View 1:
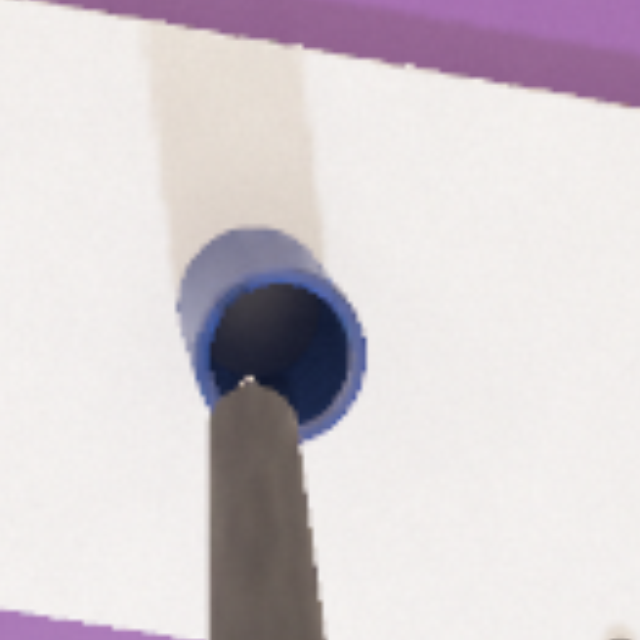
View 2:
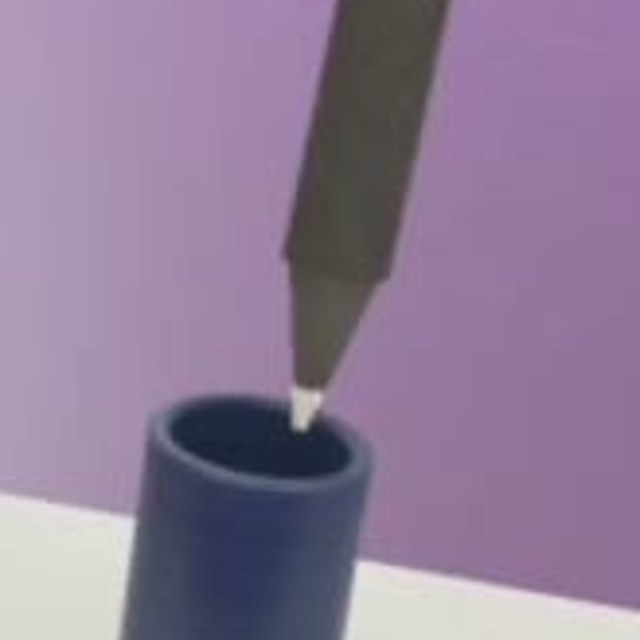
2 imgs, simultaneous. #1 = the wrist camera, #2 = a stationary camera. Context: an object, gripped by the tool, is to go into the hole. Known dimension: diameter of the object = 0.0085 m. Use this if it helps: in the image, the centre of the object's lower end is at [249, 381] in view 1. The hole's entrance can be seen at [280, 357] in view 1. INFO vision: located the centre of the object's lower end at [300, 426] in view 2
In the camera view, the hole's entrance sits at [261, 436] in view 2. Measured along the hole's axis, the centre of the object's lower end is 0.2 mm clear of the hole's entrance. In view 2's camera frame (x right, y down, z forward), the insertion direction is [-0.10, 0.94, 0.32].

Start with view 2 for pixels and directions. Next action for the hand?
Tilt the object's back end 3° left and 7° towards the camera, pivoting on its leading end. Move the object 3 mm left and 3 mm towards the camera. Then slide it straight in.
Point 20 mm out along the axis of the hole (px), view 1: [306, 407]
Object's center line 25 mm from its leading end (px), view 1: [256, 483]
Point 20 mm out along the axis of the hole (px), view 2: [297, 195]
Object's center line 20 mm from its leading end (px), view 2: [353, 181]
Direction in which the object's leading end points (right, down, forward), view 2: [-0.18, 0.96, 0.21]
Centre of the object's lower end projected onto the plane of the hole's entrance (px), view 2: [299, 429]
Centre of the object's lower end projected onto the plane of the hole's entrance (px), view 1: [248, 380]
